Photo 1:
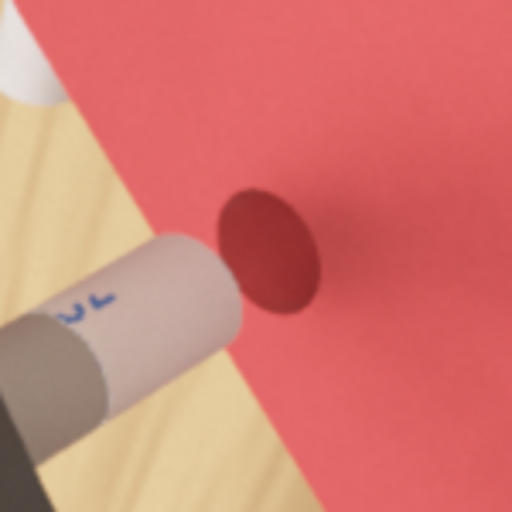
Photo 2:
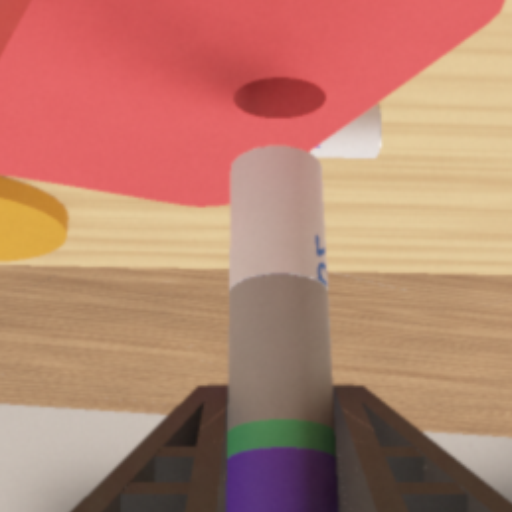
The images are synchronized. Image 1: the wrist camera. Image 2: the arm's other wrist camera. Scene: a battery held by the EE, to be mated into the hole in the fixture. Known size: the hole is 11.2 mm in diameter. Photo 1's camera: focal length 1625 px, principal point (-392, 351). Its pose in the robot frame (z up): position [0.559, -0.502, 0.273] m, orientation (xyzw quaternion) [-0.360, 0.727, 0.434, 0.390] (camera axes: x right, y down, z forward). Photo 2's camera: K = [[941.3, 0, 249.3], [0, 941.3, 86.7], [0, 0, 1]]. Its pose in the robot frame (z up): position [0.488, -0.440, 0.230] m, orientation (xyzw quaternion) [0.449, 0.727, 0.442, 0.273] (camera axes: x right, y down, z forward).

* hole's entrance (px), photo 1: (266, 252)
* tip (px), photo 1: (191, 290)
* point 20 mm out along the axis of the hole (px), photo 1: (76, 336)
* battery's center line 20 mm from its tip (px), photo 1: (14, 399)
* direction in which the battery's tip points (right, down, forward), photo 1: [0.81, -0.43, 0.40]
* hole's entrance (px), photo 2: (279, 98)
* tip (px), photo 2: (276, 166)
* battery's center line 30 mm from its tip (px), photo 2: (281, 434)
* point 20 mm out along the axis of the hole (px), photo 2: (282, 260)
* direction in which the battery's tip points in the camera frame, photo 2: [0.00, -0.82, 0.57]
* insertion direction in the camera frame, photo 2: [0.00, -0.89, 0.46]
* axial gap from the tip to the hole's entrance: 9.1 mm
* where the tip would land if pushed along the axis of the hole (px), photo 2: (275, 95)
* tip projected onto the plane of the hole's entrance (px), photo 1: (276, 253)

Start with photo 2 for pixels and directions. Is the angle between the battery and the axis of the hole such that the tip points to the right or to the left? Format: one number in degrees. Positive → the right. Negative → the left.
0

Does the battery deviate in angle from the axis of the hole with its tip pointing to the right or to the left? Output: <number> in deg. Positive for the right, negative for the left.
0

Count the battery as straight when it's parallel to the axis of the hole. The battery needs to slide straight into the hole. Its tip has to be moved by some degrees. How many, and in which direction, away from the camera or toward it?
7 degrees, toward the camera.
